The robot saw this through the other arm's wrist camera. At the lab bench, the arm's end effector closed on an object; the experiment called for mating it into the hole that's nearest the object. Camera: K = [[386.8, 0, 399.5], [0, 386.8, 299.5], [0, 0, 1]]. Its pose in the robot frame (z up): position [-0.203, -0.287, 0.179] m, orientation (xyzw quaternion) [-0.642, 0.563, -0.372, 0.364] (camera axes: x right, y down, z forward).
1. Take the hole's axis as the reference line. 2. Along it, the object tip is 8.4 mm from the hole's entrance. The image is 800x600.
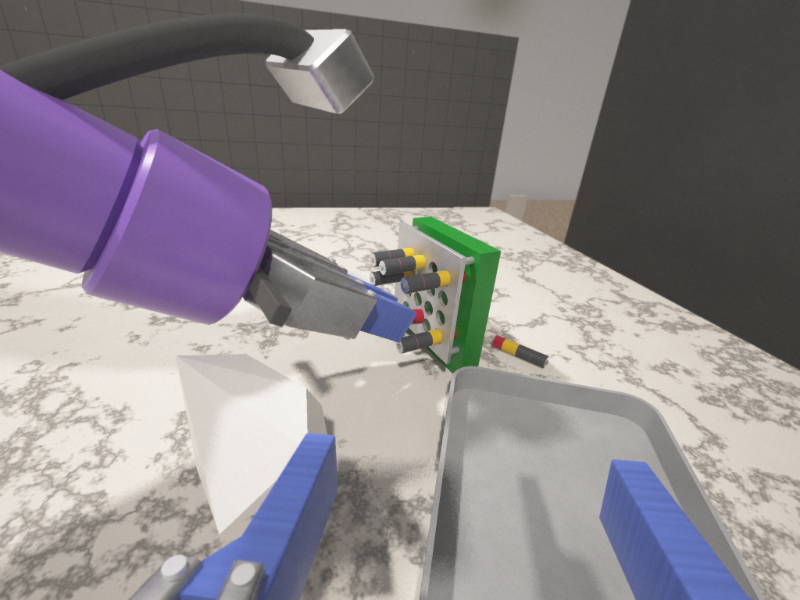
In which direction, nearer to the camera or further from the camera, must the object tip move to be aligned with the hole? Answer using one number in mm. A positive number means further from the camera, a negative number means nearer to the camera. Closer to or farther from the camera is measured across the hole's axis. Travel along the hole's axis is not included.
1.9

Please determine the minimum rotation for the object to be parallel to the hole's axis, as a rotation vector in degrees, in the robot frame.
[-3, -2, 6]

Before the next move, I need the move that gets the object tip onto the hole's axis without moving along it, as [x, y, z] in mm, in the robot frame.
[3.3, 2.2, 2.5]

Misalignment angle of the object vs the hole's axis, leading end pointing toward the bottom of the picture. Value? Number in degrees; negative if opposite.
6

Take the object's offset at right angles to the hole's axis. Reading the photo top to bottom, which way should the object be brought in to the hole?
Toward the top

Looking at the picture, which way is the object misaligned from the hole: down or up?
Down

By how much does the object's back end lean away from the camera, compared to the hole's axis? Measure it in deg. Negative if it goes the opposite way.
3

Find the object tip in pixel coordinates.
(421, 316)

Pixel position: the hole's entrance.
(428, 308)

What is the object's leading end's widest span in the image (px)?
14 px

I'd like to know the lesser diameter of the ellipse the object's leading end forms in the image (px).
6 px

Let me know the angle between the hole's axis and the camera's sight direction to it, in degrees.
59°

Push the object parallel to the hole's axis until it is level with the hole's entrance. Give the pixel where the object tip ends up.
(431, 313)
